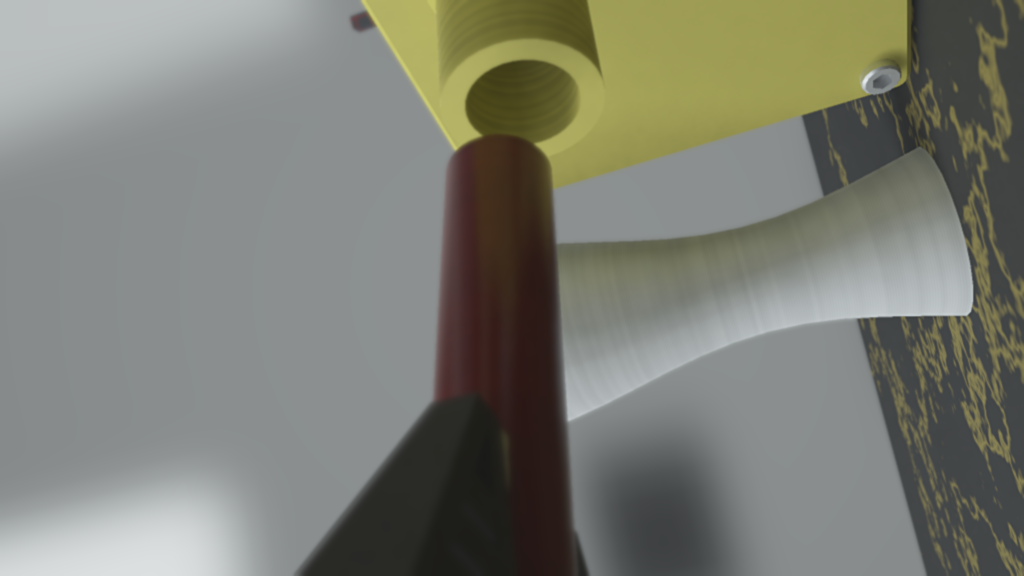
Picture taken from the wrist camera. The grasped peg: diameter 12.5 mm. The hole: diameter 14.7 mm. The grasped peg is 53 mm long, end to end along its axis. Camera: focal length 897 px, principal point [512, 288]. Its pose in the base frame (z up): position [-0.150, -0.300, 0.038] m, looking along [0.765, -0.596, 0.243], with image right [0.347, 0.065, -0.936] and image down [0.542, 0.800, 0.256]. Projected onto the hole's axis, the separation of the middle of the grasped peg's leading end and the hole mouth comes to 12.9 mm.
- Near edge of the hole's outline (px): [519, 59]
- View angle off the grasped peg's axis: 41°
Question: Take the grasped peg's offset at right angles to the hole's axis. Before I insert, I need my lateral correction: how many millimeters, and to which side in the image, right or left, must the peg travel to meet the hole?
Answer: 3.8 mm, right
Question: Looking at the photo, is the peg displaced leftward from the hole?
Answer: Yes
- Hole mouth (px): [522, 104]
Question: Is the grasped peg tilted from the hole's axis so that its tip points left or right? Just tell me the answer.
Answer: Right
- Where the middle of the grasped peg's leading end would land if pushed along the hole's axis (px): [491, 98]
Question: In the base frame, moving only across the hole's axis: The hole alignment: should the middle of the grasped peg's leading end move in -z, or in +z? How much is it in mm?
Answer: 3.2 mm -z
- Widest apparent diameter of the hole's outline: 116 px
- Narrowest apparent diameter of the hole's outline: 85 px
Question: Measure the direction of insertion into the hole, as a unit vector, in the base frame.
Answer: [-0.04, -1.00, 0.00]
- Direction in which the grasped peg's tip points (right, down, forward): [-0.01, -0.75, 0.66]
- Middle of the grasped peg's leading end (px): [499, 176]
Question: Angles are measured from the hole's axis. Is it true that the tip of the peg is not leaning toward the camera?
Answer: Yes
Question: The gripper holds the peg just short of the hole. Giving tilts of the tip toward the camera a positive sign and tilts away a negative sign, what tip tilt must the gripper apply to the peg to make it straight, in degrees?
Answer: +7°
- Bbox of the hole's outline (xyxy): [464, 59, 580, 145]
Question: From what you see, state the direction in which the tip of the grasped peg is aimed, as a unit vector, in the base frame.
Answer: [0.10, -1.00, -0.02]
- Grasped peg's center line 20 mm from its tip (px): [499, 306]
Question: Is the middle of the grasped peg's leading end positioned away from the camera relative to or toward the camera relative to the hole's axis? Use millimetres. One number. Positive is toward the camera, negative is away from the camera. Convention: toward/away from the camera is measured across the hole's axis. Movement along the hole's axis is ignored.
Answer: 1.6
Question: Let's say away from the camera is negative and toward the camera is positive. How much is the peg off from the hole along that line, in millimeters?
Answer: +1.6 mm
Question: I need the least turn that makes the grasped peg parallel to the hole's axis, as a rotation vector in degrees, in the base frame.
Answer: [-1, 0, -8]
